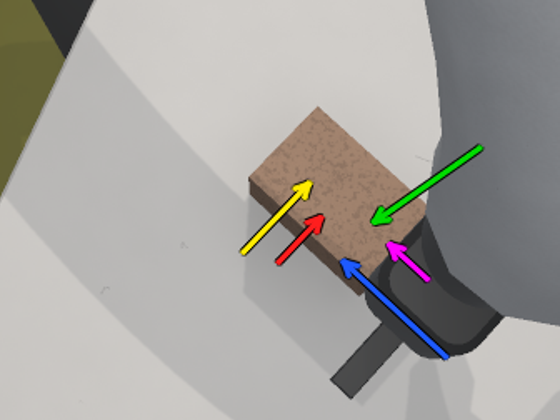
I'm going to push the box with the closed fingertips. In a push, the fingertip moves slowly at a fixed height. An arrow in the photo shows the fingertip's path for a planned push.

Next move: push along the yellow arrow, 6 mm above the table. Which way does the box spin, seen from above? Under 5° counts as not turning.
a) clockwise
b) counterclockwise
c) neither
a
